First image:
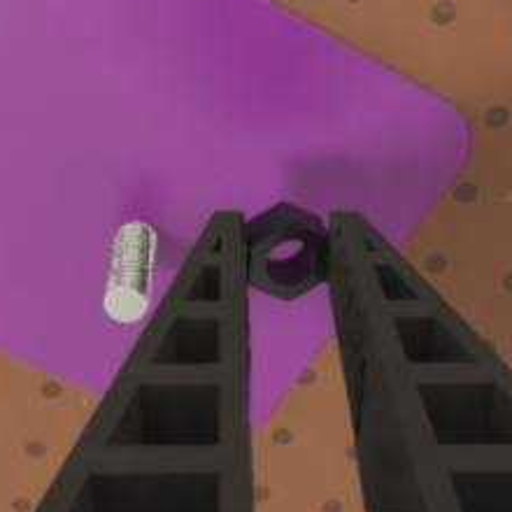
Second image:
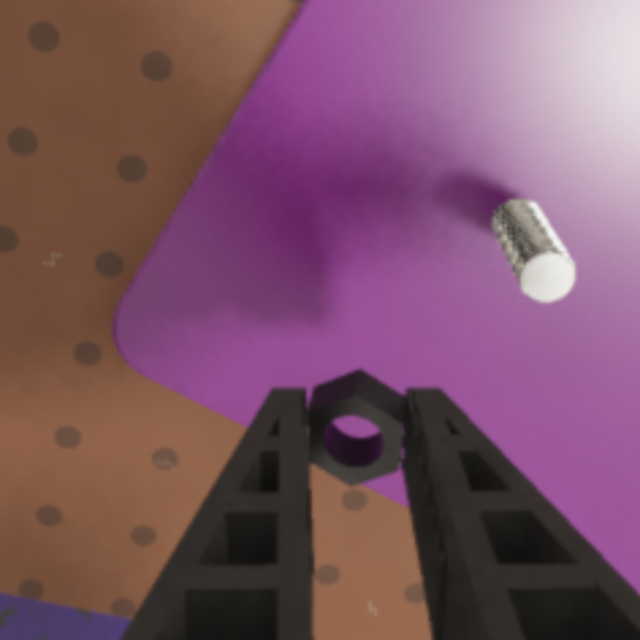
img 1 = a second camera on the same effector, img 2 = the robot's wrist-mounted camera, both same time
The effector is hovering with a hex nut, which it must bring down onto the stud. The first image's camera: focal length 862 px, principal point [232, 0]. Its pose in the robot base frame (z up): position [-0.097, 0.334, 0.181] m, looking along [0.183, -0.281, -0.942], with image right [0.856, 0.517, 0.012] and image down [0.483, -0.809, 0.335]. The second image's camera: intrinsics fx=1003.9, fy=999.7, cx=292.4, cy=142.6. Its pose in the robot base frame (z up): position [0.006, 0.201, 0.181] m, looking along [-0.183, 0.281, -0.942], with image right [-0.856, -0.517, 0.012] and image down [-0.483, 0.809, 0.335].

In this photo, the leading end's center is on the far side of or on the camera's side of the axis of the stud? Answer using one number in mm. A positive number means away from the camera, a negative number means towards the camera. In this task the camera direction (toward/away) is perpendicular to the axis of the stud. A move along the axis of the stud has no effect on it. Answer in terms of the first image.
-19
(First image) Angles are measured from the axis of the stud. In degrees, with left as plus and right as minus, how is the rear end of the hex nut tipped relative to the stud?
-10°
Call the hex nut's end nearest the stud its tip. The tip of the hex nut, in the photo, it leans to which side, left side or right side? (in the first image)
left
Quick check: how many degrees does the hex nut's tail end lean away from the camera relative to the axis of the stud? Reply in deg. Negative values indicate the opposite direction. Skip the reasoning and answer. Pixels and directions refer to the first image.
-1
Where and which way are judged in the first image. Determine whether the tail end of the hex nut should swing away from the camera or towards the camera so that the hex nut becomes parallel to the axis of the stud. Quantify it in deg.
Away, 1°
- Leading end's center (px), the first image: [280, 238]
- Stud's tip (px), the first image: [125, 305]
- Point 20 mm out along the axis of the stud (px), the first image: [112, 391]
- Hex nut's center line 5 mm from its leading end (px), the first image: [287, 256]
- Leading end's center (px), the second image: [358, 412]
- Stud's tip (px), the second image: [547, 278]
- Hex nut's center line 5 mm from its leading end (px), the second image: [354, 434]
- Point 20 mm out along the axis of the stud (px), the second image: [589, 354]
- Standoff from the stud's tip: 6 mm
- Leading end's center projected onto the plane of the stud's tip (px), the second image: [355, 388]
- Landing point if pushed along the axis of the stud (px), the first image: [278, 217]
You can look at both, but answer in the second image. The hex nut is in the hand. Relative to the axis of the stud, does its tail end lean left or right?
Left
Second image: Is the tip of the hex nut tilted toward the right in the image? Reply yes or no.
yes
